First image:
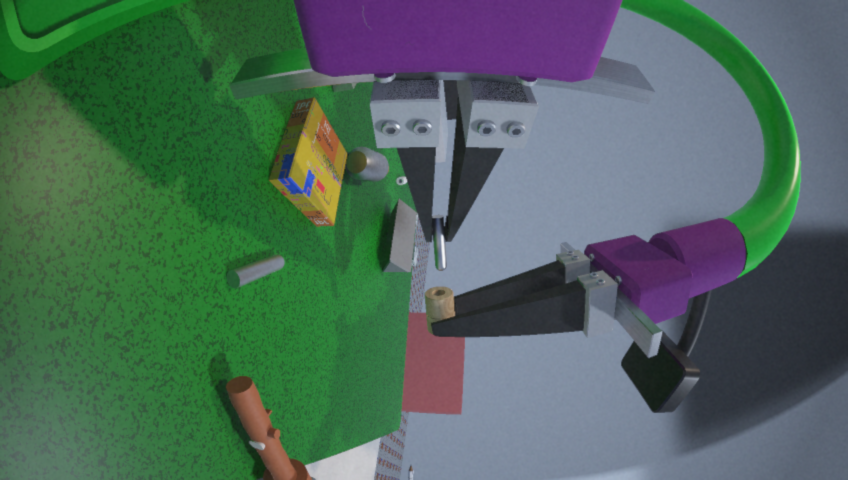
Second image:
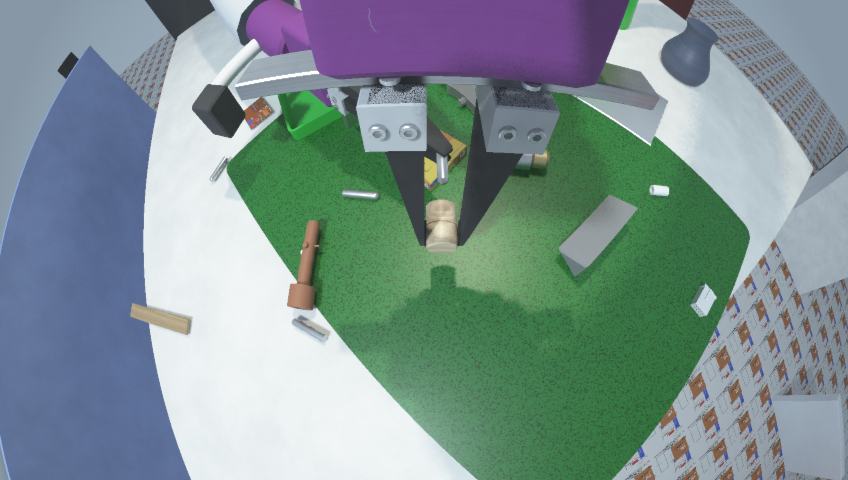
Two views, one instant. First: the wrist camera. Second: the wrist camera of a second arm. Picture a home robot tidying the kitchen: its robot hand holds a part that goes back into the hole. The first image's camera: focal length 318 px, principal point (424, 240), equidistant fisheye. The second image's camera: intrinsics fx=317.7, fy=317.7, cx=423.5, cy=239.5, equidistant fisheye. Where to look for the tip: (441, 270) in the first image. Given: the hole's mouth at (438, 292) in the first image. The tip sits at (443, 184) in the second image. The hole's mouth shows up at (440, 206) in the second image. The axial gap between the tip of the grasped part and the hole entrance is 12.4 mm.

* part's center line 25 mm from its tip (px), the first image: (438, 225)
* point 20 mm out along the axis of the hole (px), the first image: (436, 258)
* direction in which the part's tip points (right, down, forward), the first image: [0.08, 0.94, 0.33]
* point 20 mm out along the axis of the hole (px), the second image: (440, 174)
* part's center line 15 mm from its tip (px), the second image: (442, 161)
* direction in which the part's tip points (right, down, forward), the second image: [0.02, 0.93, -0.36]
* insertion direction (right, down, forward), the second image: [0.00, 0.93, -0.36]
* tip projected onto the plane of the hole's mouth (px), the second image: (444, 204)
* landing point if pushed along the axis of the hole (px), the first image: (442, 291)
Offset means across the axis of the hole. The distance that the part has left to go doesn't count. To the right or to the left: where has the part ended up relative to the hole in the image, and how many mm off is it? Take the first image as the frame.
To the right, 2.2 mm
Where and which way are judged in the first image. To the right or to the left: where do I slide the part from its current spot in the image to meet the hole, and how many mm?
To the left, 2.2 mm
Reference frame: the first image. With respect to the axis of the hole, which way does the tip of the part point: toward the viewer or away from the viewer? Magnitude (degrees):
away, 1.0°
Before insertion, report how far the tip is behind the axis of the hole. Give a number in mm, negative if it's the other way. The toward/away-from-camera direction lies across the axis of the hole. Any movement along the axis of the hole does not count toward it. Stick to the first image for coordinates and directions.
1.5
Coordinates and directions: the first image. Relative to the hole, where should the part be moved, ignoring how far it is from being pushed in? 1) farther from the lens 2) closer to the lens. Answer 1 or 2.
2
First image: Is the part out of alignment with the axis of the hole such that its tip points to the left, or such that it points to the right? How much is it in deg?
right, 0.2°
